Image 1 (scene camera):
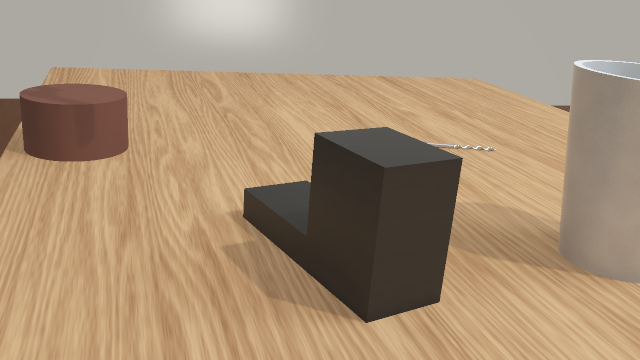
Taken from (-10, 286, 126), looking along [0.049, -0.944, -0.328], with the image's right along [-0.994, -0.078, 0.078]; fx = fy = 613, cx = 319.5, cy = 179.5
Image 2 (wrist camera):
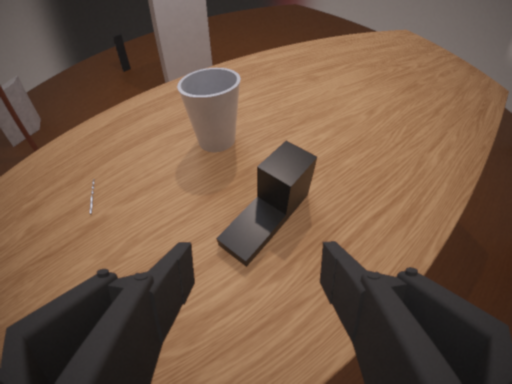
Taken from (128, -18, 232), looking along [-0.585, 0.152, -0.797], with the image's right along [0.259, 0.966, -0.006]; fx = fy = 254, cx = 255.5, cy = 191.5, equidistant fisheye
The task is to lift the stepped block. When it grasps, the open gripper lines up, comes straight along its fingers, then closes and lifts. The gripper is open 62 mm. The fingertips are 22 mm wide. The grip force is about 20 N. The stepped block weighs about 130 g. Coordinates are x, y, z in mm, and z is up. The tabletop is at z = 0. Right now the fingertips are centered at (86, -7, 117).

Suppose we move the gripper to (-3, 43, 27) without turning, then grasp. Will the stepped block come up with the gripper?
No.

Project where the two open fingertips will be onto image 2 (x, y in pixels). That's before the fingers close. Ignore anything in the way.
(251, 201) and (313, 201)
